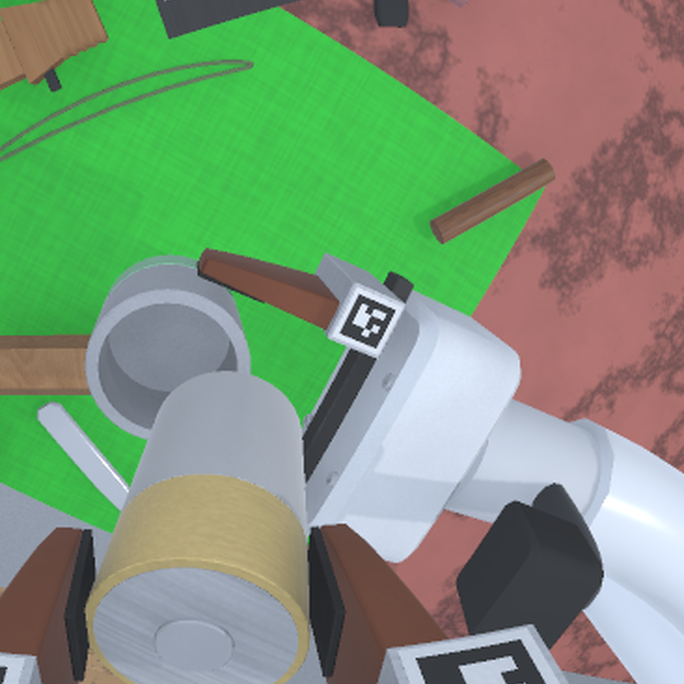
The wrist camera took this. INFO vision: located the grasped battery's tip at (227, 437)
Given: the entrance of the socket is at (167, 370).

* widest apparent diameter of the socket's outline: 139 px
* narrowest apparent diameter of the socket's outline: 128 px
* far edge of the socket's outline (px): (171, 431)
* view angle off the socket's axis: 23 degrees
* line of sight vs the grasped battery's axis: 30 degrees
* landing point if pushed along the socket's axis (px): (221, 391)
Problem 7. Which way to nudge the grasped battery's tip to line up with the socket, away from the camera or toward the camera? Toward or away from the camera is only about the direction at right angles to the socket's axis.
toward
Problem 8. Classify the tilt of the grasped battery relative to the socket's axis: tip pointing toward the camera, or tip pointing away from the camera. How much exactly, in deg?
toward, 1 degree
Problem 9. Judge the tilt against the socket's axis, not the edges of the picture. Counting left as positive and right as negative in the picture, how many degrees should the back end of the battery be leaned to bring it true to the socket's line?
-8°
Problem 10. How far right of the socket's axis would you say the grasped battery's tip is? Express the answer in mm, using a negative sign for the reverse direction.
13.4
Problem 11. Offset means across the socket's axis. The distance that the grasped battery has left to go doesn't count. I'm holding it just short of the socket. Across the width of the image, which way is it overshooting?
To the right.
